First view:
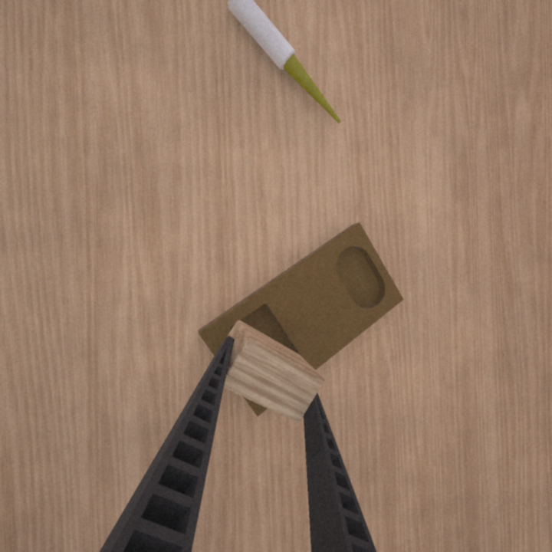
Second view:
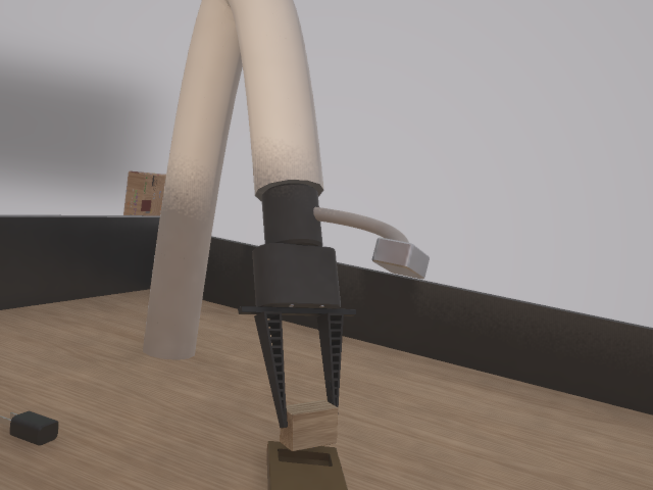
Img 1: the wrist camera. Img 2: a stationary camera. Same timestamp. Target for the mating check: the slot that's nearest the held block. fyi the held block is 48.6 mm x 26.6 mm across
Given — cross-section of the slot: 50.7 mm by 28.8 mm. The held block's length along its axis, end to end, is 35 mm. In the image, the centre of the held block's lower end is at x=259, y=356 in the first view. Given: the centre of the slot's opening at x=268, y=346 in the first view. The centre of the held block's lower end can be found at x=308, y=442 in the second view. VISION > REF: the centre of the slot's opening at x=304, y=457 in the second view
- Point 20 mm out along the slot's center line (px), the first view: x=276, y=354
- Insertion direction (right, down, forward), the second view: [-0.15, 0.98, 0.11]
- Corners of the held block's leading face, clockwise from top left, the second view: x=279, y=441, x=323, y=434, x=336, y=443, x=292, y=451
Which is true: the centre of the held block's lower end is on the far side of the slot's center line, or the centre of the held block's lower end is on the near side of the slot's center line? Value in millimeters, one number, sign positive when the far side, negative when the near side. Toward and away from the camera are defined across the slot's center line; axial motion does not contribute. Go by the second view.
9.3
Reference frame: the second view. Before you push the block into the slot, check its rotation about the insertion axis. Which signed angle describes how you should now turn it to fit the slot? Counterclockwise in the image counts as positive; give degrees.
-24°
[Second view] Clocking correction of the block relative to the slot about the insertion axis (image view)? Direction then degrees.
CW 24 deg
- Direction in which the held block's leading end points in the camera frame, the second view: [-0.04, 0.99, 0.09]
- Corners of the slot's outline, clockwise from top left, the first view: x=229, y=328, x=266, y=302, x=305, y=363, x=271, y=390
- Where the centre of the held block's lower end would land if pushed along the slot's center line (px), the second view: x=306, y=453
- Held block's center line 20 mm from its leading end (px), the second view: x=308, y=422
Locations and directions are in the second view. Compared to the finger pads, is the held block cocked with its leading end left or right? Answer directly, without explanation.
Right
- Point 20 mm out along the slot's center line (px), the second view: x=307, y=437
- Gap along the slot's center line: 11.0 mm
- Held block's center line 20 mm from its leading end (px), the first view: x=267, y=370
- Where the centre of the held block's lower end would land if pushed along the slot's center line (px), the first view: x=255, y=352
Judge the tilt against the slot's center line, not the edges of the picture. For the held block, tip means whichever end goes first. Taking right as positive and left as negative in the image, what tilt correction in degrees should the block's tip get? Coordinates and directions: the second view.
-6°
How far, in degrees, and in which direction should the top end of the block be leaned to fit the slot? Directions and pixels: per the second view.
6° to the right
